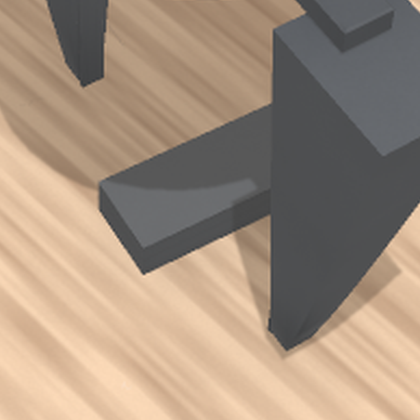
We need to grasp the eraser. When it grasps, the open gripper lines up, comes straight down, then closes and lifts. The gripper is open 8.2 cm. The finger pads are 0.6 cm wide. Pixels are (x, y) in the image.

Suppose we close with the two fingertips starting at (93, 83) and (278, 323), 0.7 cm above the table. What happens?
It's held firmly, and lifts cleanly.
